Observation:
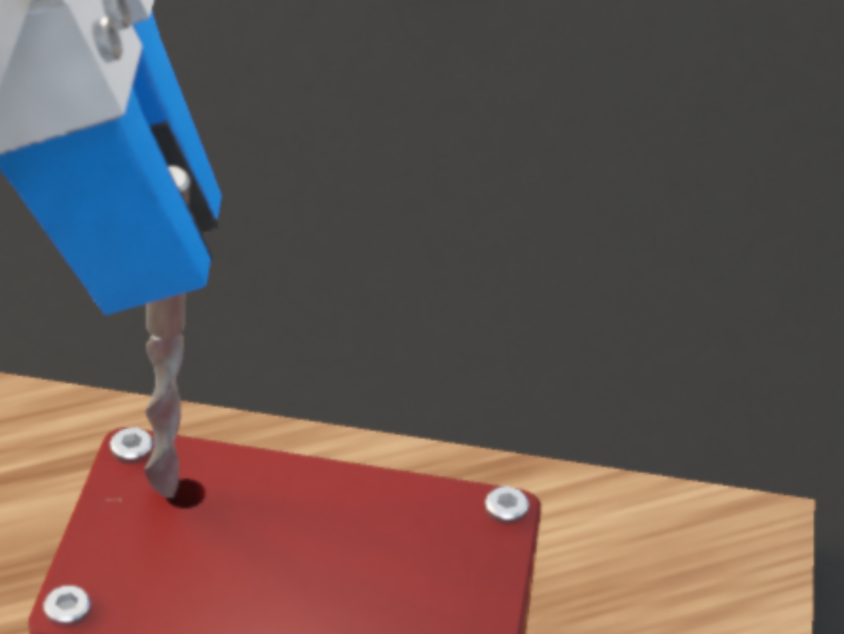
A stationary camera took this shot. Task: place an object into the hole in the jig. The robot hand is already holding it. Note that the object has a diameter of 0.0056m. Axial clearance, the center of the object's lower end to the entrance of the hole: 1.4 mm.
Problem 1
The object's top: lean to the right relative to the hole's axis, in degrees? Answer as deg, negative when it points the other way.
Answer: 3
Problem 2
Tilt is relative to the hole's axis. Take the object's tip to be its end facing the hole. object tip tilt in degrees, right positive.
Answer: -3
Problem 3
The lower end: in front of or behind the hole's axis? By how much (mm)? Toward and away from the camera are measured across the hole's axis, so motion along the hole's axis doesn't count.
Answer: 1 mm behind
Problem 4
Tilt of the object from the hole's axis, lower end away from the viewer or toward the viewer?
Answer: Away
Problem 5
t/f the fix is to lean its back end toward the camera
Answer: false
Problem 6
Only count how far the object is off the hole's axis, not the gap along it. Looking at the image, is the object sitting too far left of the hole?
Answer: Yes
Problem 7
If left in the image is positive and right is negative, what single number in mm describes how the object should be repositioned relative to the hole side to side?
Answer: -4 mm
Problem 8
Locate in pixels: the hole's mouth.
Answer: x=185, y=493
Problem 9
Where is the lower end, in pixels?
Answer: x=161, y=486
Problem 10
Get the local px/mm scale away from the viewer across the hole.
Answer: 4.6
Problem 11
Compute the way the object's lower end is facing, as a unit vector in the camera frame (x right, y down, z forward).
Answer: [-0.10, 0.74, 0.67]
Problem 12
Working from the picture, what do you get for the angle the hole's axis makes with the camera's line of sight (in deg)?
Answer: 43
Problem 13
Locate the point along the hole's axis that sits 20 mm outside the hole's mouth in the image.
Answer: x=181, y=403
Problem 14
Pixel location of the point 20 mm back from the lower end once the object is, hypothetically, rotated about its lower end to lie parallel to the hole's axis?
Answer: x=156, y=396
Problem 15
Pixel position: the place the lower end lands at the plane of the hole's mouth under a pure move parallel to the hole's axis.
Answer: x=161, y=492
